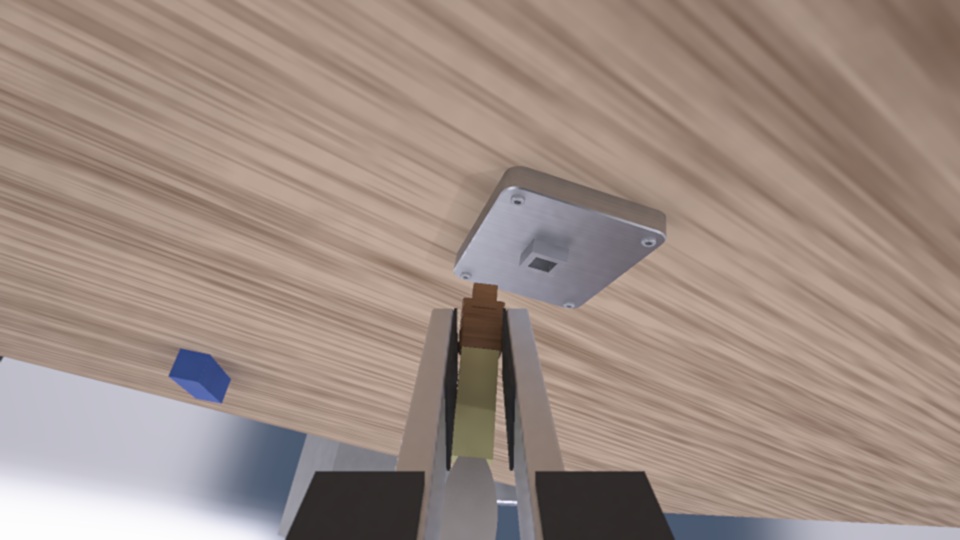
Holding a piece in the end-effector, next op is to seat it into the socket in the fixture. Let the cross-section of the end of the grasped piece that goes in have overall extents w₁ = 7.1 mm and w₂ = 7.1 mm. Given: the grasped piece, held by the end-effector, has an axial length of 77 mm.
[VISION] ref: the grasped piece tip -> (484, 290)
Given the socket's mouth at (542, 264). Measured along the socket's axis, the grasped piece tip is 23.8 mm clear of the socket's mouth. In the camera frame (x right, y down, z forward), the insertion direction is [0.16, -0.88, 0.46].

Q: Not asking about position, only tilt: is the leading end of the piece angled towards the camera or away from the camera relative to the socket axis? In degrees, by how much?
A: away, 9°
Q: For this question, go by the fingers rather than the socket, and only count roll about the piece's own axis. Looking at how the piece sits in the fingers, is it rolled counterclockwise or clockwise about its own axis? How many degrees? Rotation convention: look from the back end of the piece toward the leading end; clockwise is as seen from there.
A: clockwise, 6°
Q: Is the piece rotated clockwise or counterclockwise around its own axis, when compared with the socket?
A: counterclockwise
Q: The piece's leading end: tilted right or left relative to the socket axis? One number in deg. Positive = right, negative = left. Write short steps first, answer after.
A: Leading end at (484, 290)
50 mm back along its center line: (471, 461)
If it were straight, that would be at (454, 465)
The difference has a component of 17.3 px right
At about 4.03 px/mm, that's 17.3 / 4.03 = 4.3 mm
Its back end leans asin(4.3 / 50) = 5° that way, so its leading end points left
Answer: -5
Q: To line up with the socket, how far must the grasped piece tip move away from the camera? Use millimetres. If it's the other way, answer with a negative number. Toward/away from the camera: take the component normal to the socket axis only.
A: 23.3
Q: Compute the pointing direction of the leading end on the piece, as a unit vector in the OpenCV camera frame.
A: [0.07, -0.80, 0.59]
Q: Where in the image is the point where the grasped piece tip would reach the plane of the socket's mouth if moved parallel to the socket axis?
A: (496, 222)
